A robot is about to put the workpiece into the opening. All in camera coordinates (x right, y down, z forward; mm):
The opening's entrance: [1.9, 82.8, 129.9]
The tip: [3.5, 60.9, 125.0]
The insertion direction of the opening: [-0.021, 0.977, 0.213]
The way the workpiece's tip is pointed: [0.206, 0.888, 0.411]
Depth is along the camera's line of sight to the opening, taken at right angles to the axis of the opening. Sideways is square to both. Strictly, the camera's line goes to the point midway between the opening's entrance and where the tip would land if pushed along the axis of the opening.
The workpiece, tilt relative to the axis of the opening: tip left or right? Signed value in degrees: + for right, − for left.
13
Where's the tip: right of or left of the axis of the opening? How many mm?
right, 1.1 mm
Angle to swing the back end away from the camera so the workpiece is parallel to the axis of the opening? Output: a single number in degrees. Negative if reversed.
13
